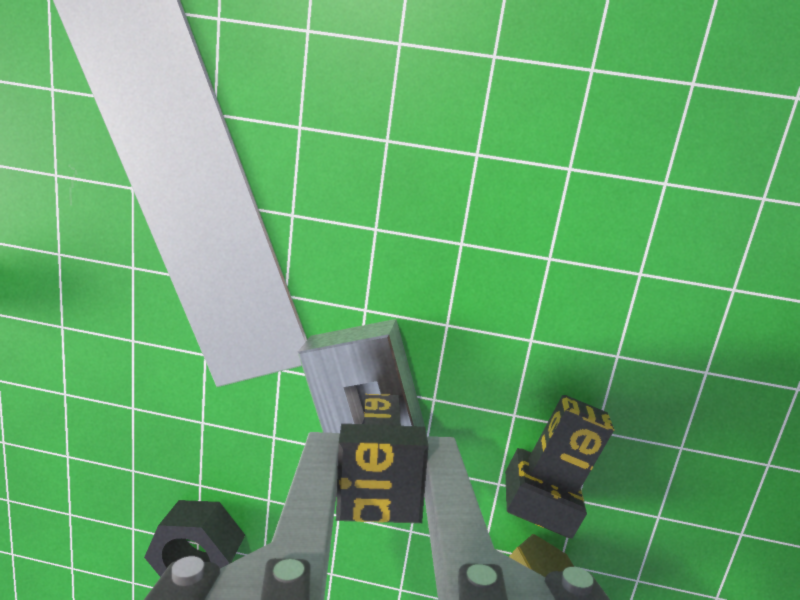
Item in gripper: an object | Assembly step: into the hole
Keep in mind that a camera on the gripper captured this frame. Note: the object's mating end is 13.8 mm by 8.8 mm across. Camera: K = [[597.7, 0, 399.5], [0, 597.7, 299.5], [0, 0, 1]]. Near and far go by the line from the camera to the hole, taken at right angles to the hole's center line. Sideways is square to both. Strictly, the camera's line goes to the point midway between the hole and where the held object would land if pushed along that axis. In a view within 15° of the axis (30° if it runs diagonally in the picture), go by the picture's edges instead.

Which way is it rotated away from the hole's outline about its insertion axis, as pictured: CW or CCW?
CW
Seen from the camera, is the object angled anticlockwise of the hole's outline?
No
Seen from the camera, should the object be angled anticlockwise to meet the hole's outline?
Yes
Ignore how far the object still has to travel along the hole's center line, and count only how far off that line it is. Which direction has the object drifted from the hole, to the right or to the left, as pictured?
It has drifted to the right.
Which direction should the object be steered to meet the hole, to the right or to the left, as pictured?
It should be steered to the left.
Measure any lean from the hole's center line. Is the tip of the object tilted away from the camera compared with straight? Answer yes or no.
yes
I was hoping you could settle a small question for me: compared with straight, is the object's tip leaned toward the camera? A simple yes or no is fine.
No
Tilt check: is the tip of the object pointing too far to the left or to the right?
left
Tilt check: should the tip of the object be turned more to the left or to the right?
right
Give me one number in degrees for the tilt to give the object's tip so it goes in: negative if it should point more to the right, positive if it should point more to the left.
-9.0°
